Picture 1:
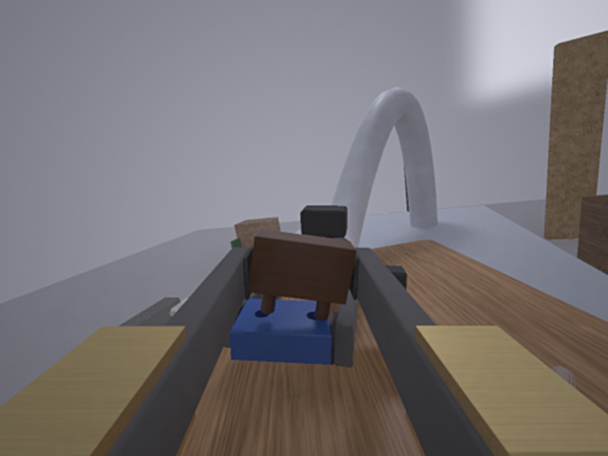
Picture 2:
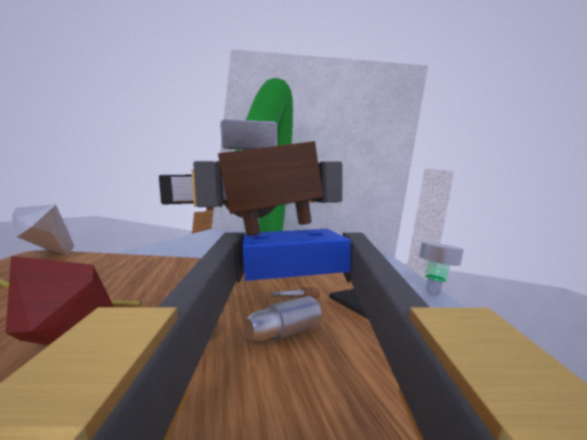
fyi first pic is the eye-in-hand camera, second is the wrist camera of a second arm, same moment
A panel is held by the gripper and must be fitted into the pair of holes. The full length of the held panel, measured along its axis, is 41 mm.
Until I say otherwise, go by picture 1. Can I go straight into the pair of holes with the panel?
Not yet. Tilt the panel's tail end 7.9° to the left, pivoting on its leading end. Roll it 4.2° clockwise, as seen from its tail end. Shift the panel 3 mm to the left and 5 mm further from the camera. Then slide it straight in.
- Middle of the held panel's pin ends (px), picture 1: (294, 314)
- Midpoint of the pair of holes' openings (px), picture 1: (287, 314)
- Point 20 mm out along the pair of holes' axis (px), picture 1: (287, 280)
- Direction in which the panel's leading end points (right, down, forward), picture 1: [-0.14, 0.96, 0.22]
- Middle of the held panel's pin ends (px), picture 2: (279, 228)
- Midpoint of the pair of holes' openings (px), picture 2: (289, 236)
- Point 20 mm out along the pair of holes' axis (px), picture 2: (288, 197)
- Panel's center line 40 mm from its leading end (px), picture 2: (266, 152)
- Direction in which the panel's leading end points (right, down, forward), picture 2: [0.16, 0.98, 0.15]
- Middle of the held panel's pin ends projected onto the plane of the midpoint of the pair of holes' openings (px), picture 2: (280, 234)
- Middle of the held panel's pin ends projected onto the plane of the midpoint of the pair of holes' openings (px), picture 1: (294, 319)

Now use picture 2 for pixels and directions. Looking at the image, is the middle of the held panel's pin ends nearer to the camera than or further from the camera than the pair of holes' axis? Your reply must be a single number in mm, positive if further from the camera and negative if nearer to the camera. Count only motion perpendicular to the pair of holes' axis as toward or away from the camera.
+4

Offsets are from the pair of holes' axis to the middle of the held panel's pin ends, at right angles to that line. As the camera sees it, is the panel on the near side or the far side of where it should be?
the far side
